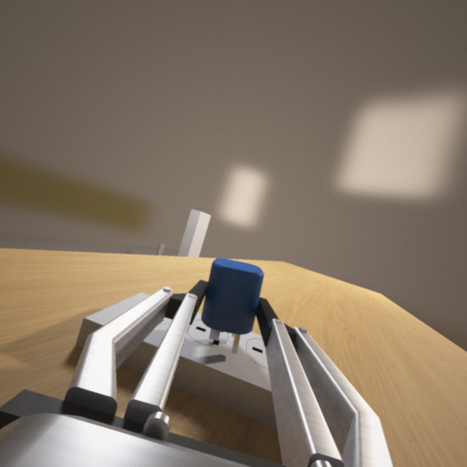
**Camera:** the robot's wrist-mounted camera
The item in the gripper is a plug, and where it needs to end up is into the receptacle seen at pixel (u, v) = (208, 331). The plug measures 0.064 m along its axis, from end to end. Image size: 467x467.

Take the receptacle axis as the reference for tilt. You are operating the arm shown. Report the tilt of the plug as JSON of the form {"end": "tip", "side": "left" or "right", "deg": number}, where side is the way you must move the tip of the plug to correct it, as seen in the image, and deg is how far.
{"end": "tip", "side": "left", "deg": 5}
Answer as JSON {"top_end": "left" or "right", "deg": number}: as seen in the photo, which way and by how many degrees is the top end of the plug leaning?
{"top_end": "left", "deg": 5}
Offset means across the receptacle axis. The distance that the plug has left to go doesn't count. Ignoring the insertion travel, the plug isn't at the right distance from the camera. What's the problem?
It's too close to the camera.
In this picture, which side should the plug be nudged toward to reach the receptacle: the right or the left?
It should be nudged toward the left.
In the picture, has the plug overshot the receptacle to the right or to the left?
It has overshot to the right.
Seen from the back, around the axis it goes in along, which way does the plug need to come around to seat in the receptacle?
Clockwise
